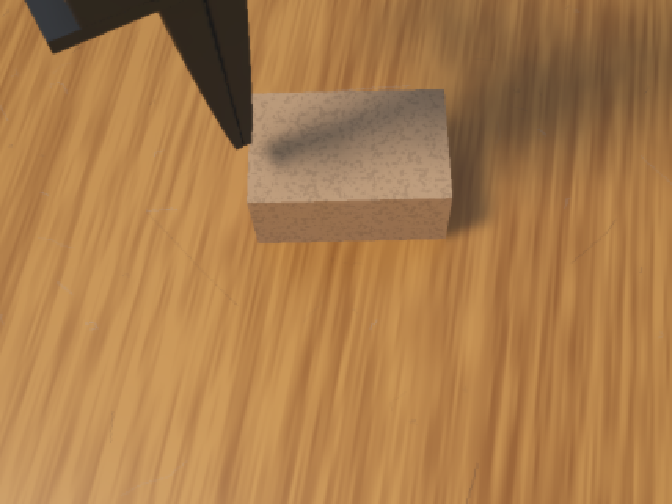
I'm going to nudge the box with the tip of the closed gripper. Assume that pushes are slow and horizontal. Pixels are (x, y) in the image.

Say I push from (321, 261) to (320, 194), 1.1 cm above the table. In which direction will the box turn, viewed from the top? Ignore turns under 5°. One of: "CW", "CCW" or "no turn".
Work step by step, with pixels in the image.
In the image, it goes mostly up.
The center of mass is at (350, 167). Projected to the push's height, it's at (350, 176).
The push's line passes left of the center of mass.
Pushing up, left of the center of mass, turns it clockwise.
Answer: CW
